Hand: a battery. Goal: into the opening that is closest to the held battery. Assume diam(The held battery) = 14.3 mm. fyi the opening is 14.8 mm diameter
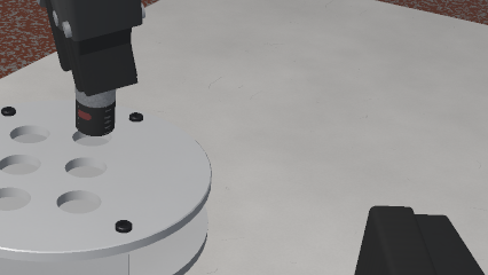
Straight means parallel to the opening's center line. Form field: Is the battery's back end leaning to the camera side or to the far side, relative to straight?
The back end leans 8° to the camera side.
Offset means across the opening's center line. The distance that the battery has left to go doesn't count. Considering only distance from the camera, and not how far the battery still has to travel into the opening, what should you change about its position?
Move it farther from the camera
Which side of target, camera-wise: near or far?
Near.
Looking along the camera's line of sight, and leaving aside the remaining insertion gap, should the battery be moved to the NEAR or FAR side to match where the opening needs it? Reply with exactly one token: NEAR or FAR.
FAR
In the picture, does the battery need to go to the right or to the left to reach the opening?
It needs to go to the left.
